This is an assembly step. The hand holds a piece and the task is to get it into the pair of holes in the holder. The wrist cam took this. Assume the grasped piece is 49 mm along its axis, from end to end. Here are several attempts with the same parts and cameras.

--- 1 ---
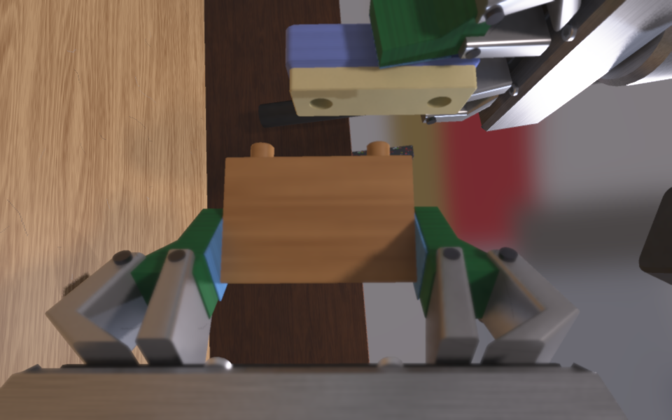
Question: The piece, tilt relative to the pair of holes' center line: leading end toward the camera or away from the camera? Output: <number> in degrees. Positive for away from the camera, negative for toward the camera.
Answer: 0.0
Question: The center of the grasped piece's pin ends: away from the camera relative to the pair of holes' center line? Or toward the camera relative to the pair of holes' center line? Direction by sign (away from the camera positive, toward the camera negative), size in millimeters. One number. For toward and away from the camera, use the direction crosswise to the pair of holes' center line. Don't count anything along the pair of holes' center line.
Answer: 4
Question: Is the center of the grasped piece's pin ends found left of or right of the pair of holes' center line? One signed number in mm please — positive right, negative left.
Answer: -22
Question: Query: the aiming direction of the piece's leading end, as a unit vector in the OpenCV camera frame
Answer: [-0.01, -0.99, 0.15]

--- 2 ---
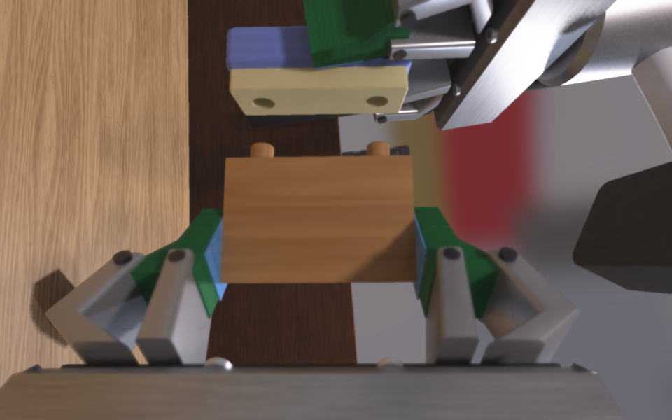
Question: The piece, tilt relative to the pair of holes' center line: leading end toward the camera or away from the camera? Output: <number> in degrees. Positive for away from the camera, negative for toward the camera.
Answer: 0.0
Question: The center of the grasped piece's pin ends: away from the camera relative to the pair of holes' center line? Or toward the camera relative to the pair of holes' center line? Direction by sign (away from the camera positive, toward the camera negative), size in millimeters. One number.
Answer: 0
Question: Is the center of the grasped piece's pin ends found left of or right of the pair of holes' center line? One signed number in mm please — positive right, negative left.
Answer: 0
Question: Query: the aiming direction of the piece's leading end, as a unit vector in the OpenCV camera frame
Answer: [-0.01, -0.99, 0.15]

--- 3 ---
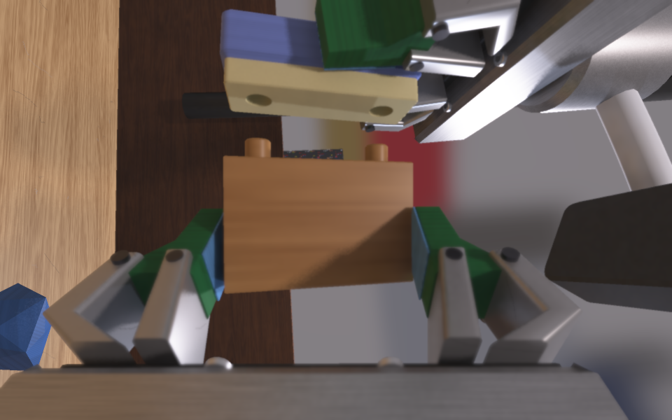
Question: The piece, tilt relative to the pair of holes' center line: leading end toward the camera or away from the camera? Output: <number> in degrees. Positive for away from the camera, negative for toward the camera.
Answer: -9.2
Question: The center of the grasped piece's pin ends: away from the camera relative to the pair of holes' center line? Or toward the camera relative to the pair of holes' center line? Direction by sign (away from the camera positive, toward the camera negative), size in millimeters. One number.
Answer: 5
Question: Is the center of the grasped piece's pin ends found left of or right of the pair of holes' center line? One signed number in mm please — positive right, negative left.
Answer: -1
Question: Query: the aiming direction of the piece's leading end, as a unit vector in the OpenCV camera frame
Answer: [-0.01, -1.00, -0.01]

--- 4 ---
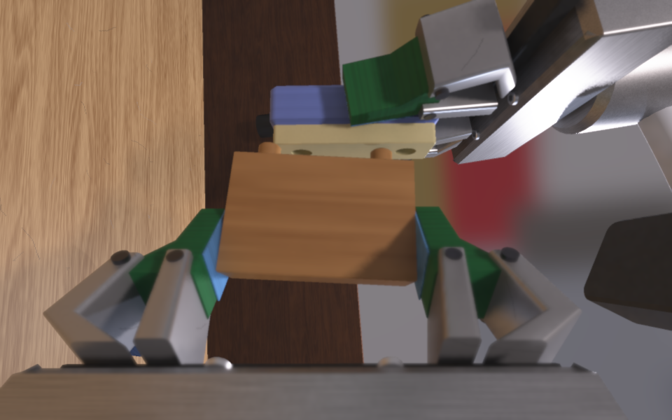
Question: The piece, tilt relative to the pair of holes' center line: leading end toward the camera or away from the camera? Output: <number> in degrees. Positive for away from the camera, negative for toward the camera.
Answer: 9.1
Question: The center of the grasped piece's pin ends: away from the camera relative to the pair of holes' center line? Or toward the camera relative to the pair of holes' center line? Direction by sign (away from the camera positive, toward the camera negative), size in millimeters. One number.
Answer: -9
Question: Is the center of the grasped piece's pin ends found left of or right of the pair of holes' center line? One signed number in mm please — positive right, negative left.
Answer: -11
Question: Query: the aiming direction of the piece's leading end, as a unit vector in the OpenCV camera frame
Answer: [0.05, -0.95, 0.30]

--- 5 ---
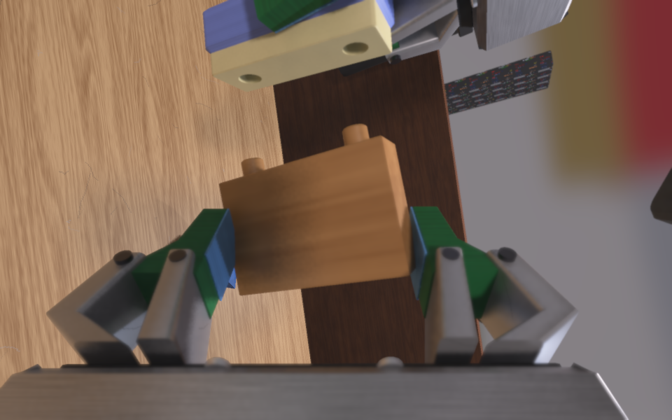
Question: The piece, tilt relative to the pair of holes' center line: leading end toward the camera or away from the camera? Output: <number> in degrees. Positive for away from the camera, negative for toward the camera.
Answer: 2.8
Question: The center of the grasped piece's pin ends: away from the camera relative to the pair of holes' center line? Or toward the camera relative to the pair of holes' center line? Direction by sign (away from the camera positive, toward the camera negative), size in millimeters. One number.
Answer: 1
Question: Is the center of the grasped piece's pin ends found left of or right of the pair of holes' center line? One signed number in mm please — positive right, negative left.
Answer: -2
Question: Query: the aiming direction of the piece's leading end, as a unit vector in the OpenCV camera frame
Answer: [-0.19, -0.98, 0.03]

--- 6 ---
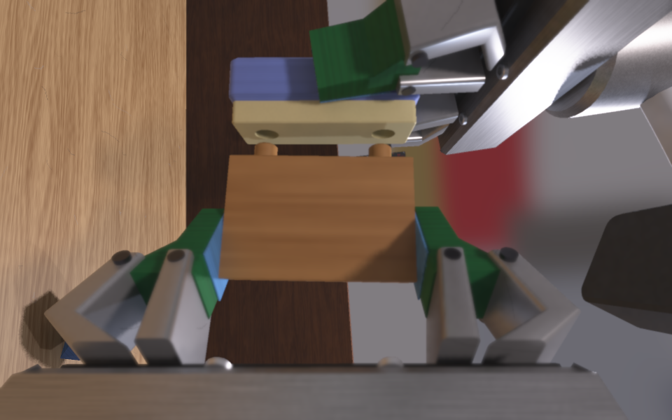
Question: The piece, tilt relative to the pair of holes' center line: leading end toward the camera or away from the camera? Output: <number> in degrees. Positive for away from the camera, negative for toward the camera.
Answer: 3.1
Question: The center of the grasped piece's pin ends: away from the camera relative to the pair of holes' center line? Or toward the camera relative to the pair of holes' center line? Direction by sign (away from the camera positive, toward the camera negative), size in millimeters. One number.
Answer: 3
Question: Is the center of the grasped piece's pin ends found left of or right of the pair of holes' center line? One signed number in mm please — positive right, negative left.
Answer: -1
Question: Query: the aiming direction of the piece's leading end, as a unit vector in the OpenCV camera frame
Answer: [0.02, -0.98, 0.21]

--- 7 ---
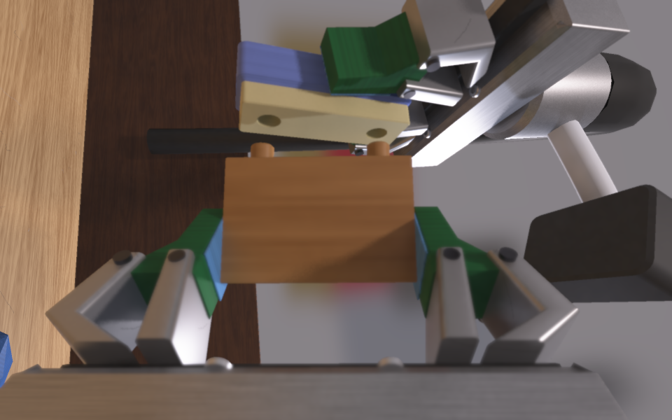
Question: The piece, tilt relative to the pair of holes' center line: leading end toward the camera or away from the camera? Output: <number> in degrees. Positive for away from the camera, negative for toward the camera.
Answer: -6.5
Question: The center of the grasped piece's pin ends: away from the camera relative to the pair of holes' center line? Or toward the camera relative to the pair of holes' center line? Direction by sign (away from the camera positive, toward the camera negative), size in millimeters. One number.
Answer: -2
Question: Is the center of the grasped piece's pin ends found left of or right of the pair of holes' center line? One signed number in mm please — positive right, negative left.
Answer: -2
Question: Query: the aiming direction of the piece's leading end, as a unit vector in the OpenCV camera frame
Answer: [-0.01, -0.99, 0.15]

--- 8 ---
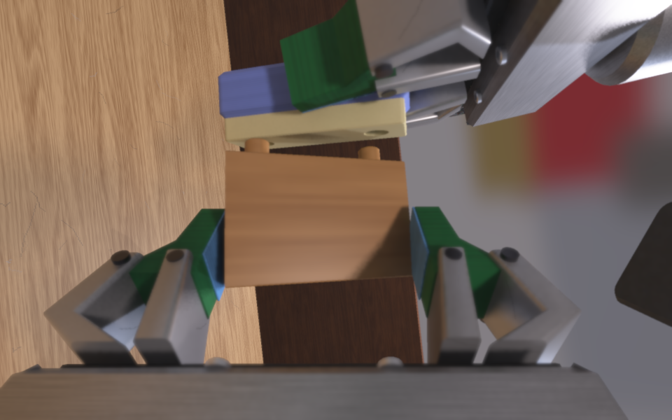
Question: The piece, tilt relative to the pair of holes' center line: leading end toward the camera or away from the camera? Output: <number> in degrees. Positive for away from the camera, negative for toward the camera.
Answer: 10.7
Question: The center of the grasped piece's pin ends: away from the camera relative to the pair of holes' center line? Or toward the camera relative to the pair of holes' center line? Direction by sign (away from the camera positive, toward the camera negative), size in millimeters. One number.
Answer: 4
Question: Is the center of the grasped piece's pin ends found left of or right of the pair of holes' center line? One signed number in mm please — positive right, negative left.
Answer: -1
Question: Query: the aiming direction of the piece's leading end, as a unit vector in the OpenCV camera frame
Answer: [-0.05, -0.98, 0.17]
